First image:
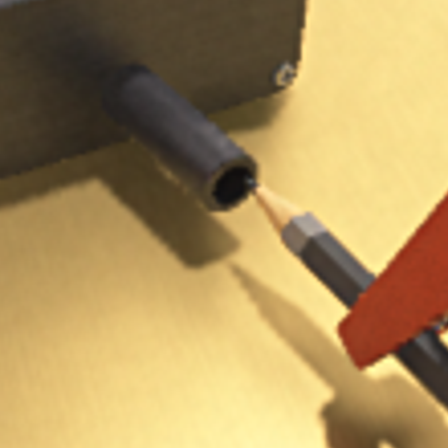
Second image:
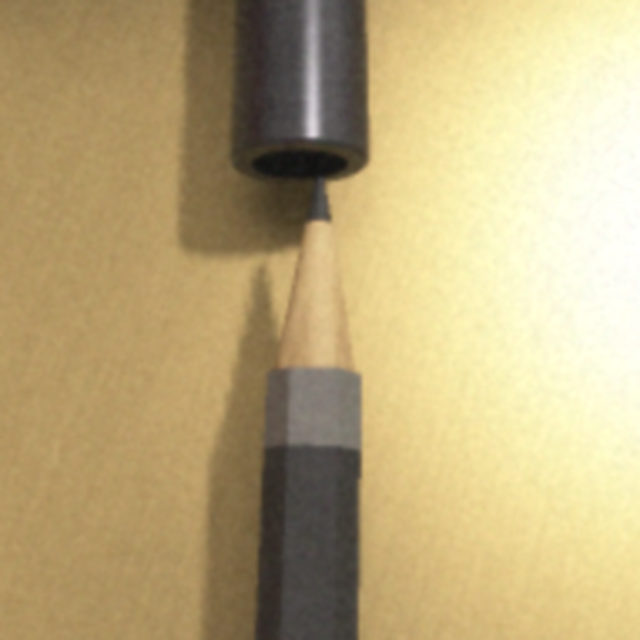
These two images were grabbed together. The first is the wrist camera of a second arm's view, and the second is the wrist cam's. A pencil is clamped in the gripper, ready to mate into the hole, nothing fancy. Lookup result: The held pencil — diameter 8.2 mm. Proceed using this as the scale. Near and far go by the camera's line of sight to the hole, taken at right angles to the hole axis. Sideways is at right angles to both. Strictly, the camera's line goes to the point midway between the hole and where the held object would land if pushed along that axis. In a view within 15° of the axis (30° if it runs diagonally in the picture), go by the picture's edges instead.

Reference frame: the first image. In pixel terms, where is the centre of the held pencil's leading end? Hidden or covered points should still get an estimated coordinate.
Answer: (246, 179)

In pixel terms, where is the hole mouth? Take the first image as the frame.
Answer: (232, 184)

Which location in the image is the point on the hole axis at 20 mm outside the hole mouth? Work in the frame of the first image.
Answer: (295, 241)

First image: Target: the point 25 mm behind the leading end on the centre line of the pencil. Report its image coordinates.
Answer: (323, 255)

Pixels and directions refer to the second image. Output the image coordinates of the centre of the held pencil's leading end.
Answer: (320, 178)

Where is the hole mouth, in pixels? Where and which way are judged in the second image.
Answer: (299, 164)

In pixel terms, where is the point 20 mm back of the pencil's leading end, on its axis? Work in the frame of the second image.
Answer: (313, 413)

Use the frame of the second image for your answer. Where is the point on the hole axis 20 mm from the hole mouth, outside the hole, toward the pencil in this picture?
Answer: (298, 393)

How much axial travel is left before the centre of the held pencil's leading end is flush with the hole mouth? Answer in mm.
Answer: 2 mm

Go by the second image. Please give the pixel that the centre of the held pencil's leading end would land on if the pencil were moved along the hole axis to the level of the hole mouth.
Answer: (320, 158)

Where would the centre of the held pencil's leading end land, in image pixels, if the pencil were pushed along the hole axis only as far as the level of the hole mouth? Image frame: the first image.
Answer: (241, 174)

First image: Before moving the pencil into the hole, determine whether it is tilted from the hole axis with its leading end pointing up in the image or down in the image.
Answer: Up

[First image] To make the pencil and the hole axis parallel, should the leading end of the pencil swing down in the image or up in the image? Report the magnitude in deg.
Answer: Down, 2.7°

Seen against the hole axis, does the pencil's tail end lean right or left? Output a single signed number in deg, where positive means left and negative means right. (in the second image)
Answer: 1.8
